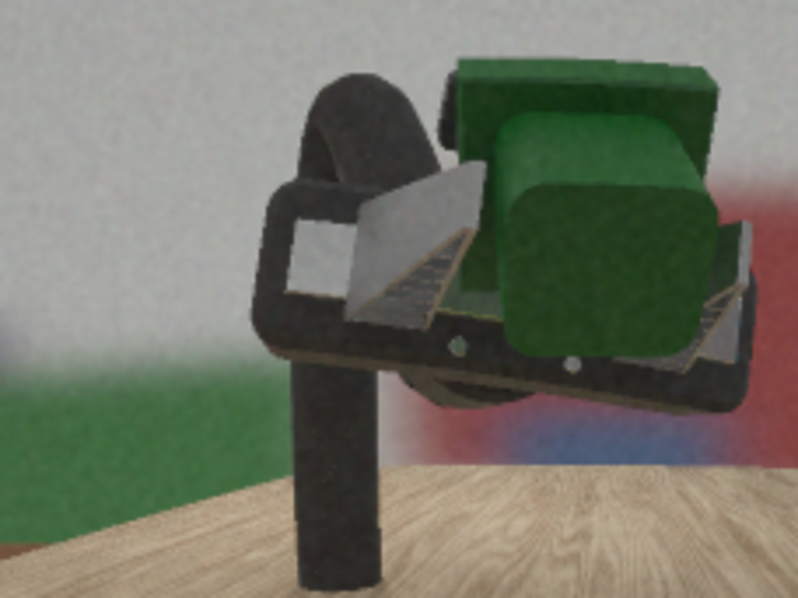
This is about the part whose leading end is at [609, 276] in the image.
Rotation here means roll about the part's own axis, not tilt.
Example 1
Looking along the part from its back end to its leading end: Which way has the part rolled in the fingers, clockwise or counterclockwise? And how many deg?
11.9° clockwise
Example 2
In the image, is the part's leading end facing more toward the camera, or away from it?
Toward
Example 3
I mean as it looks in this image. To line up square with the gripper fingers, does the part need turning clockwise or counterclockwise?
Clockwise
